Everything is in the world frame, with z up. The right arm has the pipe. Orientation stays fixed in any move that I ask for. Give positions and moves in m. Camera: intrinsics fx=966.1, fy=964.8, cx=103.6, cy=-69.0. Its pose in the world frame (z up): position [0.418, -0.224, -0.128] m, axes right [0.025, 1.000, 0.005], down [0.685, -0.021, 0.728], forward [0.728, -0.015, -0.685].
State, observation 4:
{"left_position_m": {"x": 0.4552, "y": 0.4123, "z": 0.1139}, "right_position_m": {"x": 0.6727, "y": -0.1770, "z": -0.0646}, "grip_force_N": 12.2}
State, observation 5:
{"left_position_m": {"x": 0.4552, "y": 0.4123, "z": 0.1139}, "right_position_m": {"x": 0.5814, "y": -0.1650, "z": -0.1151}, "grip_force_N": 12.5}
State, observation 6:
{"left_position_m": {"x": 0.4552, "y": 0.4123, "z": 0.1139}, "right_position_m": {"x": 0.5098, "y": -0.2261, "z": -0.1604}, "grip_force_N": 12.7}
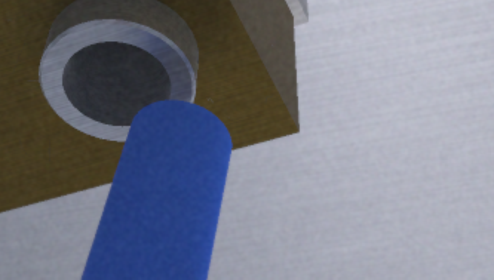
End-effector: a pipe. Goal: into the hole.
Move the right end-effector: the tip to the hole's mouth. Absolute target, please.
{"x": 0.5095, "y": -0.2336, "z": -0.1681}
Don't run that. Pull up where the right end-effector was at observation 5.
{"x": 0.5814, "y": -0.1650, "z": -0.1151}
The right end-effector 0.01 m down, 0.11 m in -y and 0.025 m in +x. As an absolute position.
{"x": 0.5348, "y": -0.3361, "z": -0.1704}
